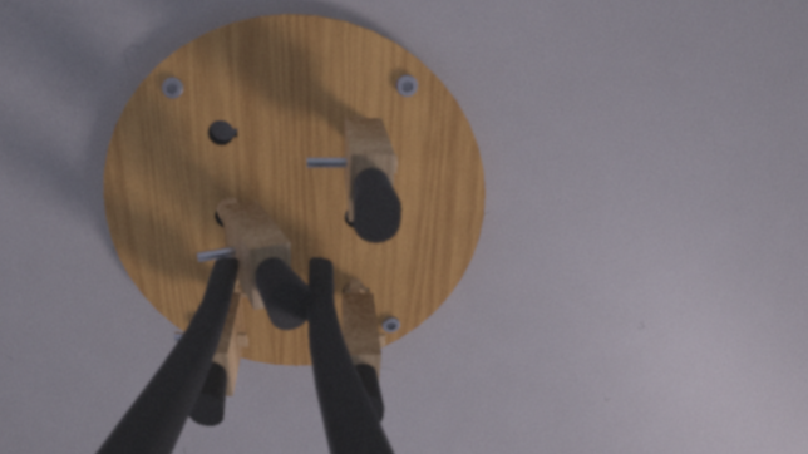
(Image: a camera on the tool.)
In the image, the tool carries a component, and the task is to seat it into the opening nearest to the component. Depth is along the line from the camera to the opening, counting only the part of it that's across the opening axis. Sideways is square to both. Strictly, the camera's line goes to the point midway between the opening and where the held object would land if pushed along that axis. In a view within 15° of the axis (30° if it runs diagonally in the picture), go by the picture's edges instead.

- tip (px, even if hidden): [227, 207]
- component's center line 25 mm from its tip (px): [247, 239]
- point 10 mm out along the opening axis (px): [221, 232]
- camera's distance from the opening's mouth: 16.8 cm
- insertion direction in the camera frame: [0.00, -0.44, 0.90]
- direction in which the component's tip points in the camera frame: [-0.36, -0.35, 0.86]
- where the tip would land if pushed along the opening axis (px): [227, 205]
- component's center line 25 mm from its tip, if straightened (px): [212, 247]

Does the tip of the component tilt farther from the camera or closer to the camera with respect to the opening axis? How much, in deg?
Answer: 12° farther

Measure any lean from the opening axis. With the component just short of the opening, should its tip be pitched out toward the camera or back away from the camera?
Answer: Out toward the camera

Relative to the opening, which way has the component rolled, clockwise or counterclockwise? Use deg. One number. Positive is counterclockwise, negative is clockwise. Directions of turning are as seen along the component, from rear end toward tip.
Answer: 0

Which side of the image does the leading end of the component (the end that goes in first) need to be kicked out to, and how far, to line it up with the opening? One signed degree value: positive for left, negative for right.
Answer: -18°

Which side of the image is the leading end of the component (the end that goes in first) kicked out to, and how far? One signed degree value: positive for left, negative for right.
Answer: 18°

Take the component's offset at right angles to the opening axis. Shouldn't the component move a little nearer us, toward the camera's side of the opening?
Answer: No

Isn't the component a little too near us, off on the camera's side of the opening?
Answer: Yes
